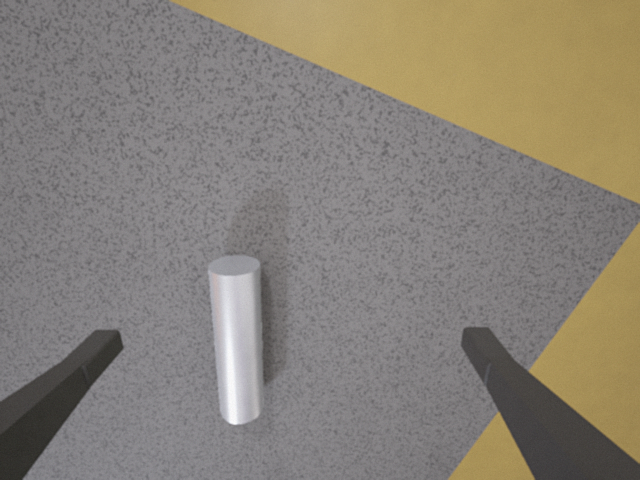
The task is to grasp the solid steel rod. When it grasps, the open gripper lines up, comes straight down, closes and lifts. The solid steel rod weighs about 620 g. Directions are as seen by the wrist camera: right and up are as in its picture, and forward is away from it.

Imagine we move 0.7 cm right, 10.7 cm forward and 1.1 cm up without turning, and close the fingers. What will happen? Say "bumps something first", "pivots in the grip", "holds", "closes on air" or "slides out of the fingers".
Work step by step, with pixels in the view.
Open fingertips: [234, 270] and [400, 269]
Their height above the table: 0.9 cm
Way in: a finger hits the solid steel rod at [224, 290].
Answer: bumps something first

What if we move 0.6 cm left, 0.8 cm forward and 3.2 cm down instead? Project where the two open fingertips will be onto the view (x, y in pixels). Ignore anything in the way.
[118, 429] and [433, 428]

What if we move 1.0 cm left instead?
[89, 339] and [428, 336]

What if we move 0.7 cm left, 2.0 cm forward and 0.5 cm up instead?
[135, 310] and [419, 308]

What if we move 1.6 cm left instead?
[71, 339] and [409, 336]
